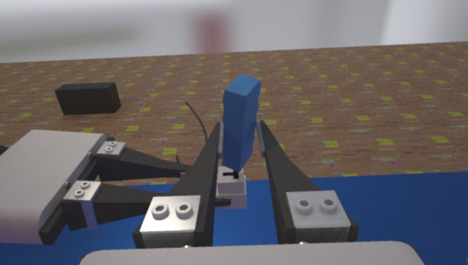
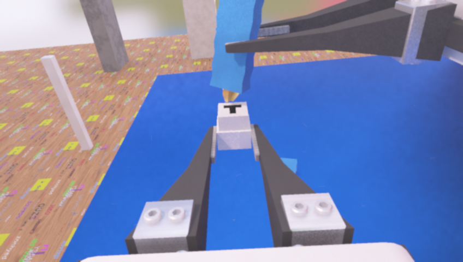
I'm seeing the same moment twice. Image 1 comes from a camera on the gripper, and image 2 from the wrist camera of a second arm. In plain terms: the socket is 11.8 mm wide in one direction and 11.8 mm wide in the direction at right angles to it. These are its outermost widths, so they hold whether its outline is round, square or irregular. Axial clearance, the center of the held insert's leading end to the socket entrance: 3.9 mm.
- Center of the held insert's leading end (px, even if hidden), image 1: [236, 167]
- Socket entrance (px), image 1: [230, 173]
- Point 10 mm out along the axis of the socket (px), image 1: [229, 162]
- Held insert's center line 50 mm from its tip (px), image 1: [241, 112]
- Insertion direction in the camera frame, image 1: [0.04, 0.86, 0.51]
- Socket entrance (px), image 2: [232, 109]
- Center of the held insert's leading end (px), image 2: [228, 100]
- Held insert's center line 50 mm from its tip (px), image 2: [239, 18]
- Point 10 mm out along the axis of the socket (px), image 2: [231, 95]
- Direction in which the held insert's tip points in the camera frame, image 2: [-0.13, 0.88, 0.46]
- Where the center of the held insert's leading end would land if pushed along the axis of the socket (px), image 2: [228, 106]
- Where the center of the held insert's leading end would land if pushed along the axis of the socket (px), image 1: [237, 171]
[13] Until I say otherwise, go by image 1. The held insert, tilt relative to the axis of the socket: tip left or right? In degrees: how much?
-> Left, 5°
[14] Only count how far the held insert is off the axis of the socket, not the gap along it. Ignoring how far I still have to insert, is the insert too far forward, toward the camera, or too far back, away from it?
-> It's too far back.
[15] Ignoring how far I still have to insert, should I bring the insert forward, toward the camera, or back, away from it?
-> I should bring it forward.
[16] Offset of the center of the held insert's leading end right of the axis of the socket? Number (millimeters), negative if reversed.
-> 4.8
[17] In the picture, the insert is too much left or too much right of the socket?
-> Too much right
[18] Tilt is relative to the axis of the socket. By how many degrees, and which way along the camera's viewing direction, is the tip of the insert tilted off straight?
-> 10° away from the camera
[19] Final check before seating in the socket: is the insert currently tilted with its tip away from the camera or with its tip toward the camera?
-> It is tilted with its tip 10° away from the camera.
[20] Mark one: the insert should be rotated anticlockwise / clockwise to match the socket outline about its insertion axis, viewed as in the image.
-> anticlockwise
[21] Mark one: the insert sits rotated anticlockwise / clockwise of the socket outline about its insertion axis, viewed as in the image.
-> clockwise
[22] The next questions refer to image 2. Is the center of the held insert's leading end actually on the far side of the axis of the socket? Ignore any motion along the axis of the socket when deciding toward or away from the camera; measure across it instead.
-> Yes
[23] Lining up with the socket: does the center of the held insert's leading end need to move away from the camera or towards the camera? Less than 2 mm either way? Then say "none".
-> Towards
